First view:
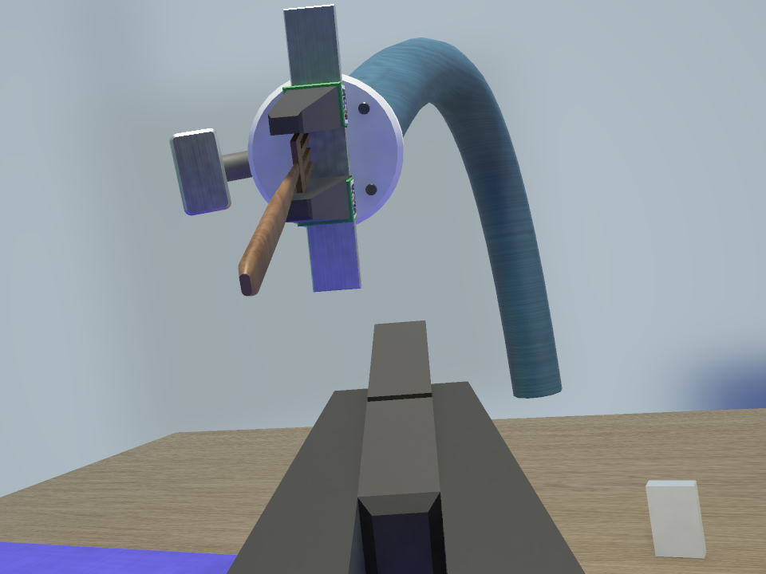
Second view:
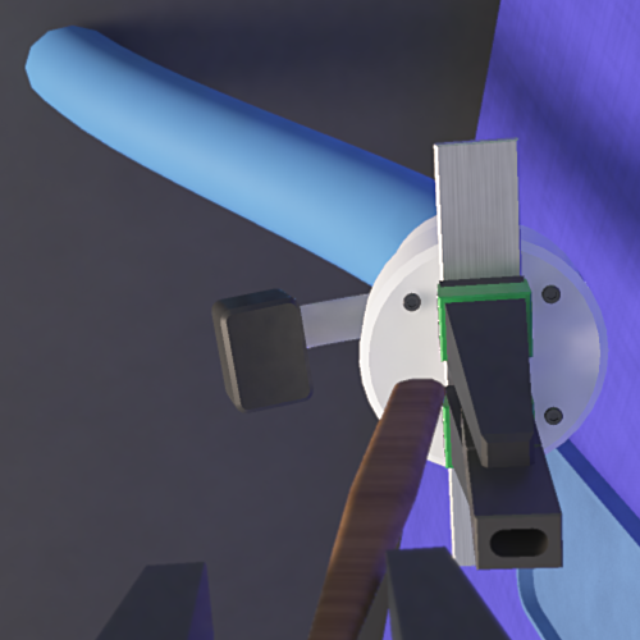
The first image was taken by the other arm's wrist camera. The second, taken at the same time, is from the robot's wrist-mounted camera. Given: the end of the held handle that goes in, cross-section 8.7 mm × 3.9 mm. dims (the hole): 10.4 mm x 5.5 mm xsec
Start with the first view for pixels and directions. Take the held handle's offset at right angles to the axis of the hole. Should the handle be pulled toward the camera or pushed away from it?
pushed
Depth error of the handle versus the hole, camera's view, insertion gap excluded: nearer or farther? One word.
nearer
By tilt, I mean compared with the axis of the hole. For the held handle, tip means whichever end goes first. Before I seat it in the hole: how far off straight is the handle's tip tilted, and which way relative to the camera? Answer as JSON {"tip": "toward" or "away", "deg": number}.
{"tip": "away", "deg": 5.5}
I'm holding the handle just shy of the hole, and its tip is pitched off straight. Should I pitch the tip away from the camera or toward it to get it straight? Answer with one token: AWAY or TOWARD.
TOWARD
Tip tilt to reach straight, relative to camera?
5.5° toward the camera.
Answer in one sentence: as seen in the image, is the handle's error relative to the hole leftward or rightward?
Its error is leftward.
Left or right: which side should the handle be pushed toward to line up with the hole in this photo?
right
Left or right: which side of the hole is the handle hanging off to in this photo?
left
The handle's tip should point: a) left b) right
a
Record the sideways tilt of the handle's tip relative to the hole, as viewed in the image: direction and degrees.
Right, 2.4°
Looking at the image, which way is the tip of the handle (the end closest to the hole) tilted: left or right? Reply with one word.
right
